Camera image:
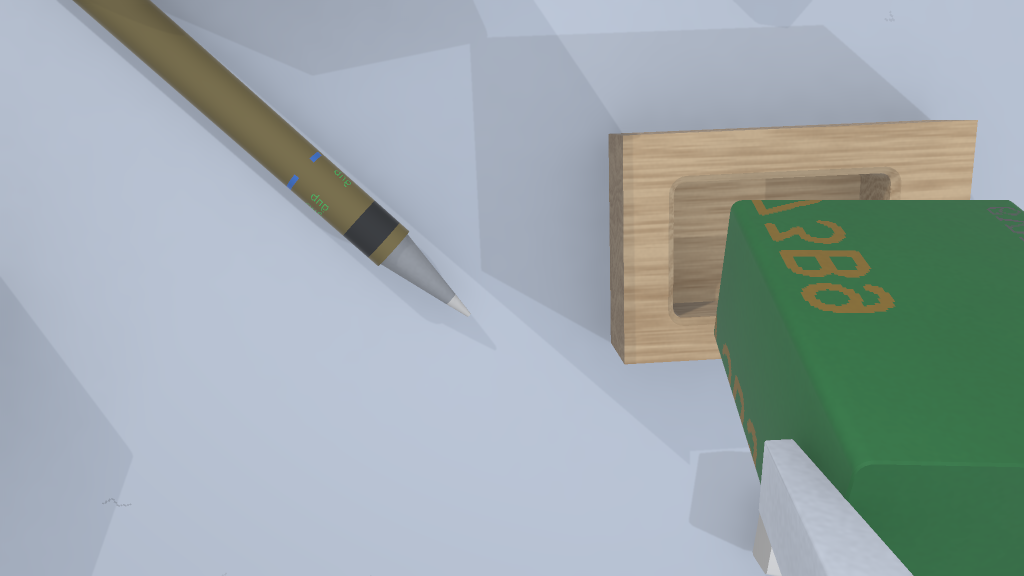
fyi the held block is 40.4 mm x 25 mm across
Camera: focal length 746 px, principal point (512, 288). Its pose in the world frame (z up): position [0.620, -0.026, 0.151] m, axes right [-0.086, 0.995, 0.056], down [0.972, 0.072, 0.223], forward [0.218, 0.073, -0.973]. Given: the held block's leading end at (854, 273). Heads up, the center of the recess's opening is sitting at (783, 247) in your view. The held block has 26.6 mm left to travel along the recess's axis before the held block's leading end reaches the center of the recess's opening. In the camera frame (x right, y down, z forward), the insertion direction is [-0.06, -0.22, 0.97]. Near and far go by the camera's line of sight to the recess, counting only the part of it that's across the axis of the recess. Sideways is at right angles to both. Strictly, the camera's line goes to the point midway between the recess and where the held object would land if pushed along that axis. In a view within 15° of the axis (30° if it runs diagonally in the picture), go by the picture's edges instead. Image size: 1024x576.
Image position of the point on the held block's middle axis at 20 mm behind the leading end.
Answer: (905, 349)
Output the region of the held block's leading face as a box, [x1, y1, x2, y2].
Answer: [712, 199, 1016, 341]
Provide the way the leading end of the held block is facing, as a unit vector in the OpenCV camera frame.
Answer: [0.06, -0.51, 0.86]
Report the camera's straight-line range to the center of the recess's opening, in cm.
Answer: 15.0 cm
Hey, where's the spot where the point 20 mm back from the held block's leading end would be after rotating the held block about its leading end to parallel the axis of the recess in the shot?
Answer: (932, 305)
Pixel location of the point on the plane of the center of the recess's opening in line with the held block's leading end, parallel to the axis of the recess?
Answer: (783, 244)
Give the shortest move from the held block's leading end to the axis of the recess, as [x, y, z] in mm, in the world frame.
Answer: [0.5, 0.1, 0.0]
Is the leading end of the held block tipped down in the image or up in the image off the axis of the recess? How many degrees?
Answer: 19.1° up
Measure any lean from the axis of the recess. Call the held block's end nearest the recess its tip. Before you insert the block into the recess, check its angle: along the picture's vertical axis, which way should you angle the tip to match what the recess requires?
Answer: Down
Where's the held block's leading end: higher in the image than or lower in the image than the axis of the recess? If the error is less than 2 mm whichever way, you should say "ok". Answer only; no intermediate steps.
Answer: ok
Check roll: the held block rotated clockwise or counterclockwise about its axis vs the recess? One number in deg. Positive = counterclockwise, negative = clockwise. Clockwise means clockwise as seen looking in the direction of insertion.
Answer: -0.8
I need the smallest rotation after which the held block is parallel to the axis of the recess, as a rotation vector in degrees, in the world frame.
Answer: [-5, -19, 0]
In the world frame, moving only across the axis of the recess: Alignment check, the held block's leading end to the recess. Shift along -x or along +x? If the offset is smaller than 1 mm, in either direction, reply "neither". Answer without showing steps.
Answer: neither
